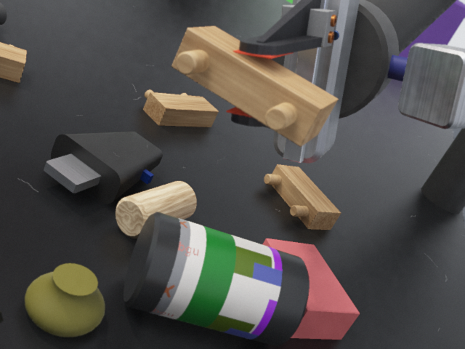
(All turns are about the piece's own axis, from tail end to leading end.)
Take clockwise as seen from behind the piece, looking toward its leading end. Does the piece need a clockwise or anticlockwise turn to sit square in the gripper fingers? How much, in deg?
Clockwise, 20°
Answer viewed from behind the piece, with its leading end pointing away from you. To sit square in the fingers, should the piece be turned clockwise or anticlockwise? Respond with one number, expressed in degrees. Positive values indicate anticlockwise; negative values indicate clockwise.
-20
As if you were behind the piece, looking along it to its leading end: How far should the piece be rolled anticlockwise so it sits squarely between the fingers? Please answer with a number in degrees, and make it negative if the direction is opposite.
-20
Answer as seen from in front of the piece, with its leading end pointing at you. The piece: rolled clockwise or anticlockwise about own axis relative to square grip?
Clockwise
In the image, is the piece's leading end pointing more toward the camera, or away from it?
Toward
